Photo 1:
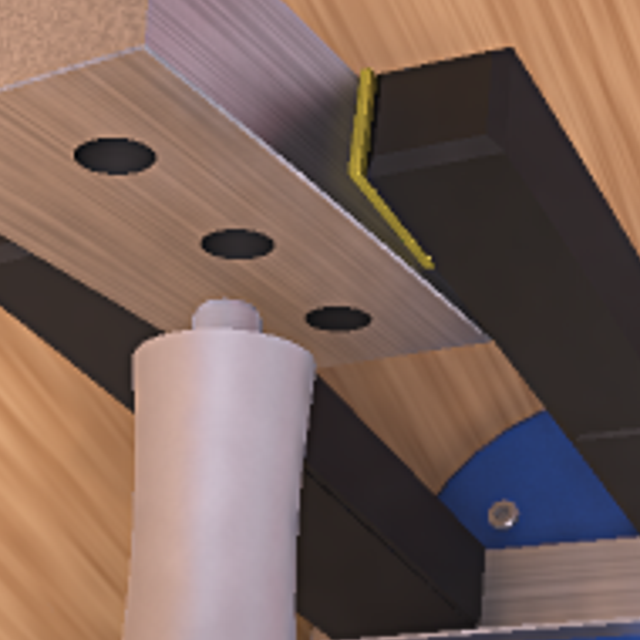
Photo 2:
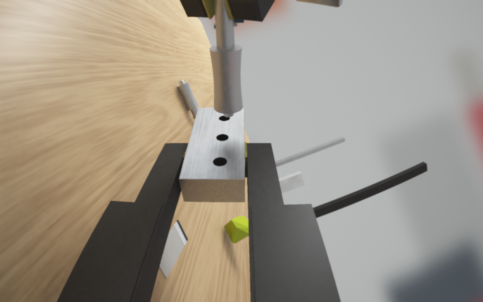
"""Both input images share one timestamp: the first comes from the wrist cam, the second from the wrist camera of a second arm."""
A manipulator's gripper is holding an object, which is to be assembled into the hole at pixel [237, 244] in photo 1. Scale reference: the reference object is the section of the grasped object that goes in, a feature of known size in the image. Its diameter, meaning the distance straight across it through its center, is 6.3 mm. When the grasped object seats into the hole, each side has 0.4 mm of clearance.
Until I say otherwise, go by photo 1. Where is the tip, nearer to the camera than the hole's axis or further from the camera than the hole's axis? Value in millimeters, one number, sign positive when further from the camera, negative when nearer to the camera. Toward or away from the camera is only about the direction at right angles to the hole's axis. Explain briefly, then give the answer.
Photo 1: tip at [227, 310], hole at [237, 244]
Photo 2: tip at [228, 114], hole at [222, 137]
Let g be the gap along the axis, d the offset away from photo 1's camera, and s the offset to the right in photo 1
s ≈ -0.6 mm
In photo 1 it looks 6.0 mm out along the axis: 0.91 g + 0.42 d = 6.0
In photo 2 it looks 12.4 mm out along the axis: 0.82 g - 0.46 d - 0.33 s = 12.4
Solving: g = 10.3 mm, d = -8.1 mm
Answer: -8.1
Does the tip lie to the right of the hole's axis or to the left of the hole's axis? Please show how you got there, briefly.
Tip at [227, 310], hole at [237, 244]
Gap along the axis ≈ 10.3 mm
Pushed straight in, it lands at [232, 208]
Its miss has a component of 7.0 px to the left
Scale that way ≈ 10.79 px/mm
Offset = 7.0 / 10.79 = 0.6 mm
Answer: left
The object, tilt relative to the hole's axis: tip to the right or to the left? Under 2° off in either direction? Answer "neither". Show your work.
Tip at [227, 310]
20 mm back along its center line: [215, 522]
If it were straight, that would be at [219, 522]
The difference has a component of 4.7 px to the left
At about 11.58 px/mm, that's 4.7 / 11.58 = 0.4 mm
Its tail end leans asin(0.4 / 20) = 1° that way, so its tip points to the right
Answer: neither
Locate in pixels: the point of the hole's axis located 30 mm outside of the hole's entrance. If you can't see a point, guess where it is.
[226, 543]
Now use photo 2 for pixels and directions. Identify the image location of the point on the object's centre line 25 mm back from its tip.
[226, 72]
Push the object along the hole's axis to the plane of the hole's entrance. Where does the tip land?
[229, 130]
